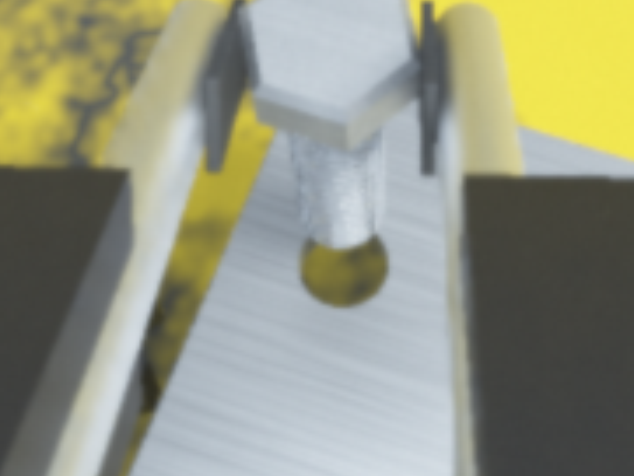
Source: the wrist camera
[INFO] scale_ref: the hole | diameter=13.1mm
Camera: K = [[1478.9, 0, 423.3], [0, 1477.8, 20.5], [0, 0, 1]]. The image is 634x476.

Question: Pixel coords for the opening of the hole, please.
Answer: (343, 264)
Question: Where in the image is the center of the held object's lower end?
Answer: (341, 210)
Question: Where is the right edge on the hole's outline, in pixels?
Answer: (389, 260)
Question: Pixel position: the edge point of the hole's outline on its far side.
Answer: (340, 221)
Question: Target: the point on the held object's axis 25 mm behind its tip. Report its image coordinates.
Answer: (336, 133)
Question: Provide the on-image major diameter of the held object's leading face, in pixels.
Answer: 83
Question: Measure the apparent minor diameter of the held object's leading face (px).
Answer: 77
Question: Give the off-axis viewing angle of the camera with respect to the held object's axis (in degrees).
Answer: 22
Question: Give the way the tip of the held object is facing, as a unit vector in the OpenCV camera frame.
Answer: [-0.02, 0.49, 0.87]
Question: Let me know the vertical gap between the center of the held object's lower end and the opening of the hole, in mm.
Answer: 10.2
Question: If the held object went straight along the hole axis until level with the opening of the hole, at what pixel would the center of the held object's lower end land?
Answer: (343, 236)
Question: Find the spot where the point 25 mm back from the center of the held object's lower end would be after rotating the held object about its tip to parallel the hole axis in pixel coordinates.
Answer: (336, 133)
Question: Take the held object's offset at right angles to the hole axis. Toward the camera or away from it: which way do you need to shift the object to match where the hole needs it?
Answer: Toward
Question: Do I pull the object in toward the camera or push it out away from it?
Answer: Pull it in toward the camera, 4.1 mm.
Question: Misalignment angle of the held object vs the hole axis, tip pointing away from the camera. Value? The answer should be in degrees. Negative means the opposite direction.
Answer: 0
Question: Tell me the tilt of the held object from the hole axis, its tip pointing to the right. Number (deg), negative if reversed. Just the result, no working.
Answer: 0
